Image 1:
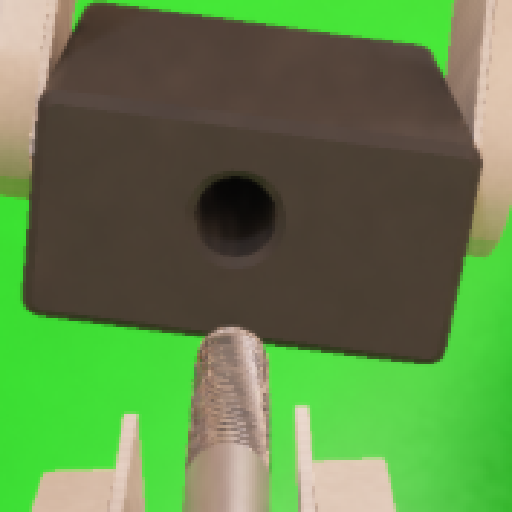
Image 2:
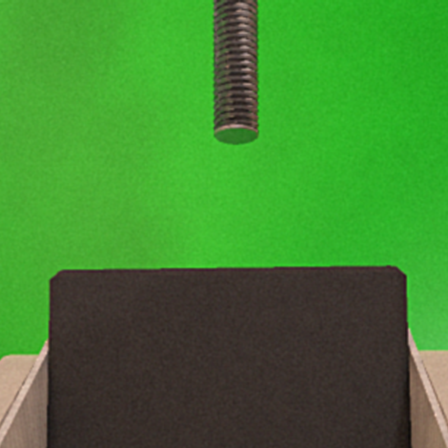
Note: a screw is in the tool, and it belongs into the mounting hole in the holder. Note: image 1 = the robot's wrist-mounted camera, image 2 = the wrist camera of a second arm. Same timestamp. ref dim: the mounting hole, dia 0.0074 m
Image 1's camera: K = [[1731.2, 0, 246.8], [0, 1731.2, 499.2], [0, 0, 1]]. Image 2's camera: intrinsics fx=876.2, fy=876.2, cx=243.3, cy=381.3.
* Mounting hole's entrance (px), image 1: [235, 220]
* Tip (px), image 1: [231, 360]
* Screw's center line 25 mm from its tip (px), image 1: [227, 495]
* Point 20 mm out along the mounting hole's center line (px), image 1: [233, 292]
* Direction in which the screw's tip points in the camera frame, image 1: [0.00, -0.43, 0.90]
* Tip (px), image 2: [236, 136]
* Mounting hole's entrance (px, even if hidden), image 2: [240, 283]
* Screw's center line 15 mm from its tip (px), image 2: [235, 25]
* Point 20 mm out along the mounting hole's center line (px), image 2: [239, 123]
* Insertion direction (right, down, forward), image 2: [0.01, 0.99, -0.11]
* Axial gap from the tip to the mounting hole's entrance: 21 mm
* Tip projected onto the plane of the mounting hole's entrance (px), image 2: [237, 293]
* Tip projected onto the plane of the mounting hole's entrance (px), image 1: [234, 279]

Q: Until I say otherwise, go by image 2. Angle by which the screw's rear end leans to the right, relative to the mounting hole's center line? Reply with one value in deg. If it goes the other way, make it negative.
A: 0

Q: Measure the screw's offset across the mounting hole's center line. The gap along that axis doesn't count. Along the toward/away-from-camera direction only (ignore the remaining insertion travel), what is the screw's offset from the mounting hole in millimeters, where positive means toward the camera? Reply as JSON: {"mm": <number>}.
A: {"mm": -5}

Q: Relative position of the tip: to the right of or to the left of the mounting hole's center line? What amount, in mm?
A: 0 mm
